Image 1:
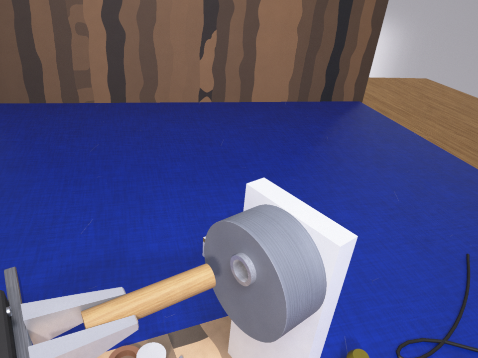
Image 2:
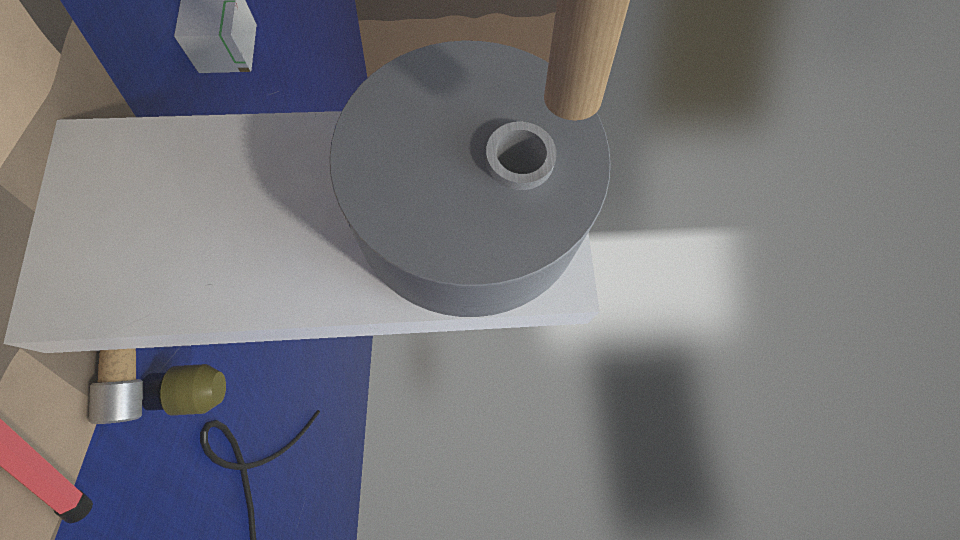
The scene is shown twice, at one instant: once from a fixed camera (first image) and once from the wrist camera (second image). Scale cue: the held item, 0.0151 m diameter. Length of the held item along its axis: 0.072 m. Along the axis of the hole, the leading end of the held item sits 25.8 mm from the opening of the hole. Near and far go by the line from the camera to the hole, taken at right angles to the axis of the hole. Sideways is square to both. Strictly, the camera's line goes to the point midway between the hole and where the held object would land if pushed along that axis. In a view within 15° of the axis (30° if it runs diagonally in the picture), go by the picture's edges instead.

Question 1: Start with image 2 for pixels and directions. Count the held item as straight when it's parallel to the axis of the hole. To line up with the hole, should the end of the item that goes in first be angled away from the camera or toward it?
away
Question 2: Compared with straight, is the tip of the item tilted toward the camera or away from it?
The tip is tilted 6.2° toward the camera.
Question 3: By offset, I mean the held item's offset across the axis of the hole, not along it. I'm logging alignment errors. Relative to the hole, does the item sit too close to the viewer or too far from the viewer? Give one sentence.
It sits too far from the viewer.
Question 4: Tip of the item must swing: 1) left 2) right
1
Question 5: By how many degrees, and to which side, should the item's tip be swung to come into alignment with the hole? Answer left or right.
4.4 degrees, left
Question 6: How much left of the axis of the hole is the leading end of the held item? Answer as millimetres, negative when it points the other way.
-10.2
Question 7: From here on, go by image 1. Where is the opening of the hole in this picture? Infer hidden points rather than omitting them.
[240, 270]
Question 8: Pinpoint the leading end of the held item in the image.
[209, 275]
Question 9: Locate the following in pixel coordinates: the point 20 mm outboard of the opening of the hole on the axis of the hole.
[216, 283]
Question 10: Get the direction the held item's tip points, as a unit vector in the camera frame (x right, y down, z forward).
[0.84, -0.24, 0.48]
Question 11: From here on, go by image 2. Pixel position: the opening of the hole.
[521, 151]
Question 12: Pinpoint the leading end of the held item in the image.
[572, 98]
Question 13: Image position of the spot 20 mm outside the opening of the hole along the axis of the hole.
[529, 111]
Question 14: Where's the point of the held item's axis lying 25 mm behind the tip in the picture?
[590, 13]
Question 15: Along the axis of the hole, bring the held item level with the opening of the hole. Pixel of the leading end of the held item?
[555, 151]
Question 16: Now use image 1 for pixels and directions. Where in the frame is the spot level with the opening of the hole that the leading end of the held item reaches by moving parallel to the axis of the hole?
[242, 259]
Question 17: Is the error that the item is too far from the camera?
No
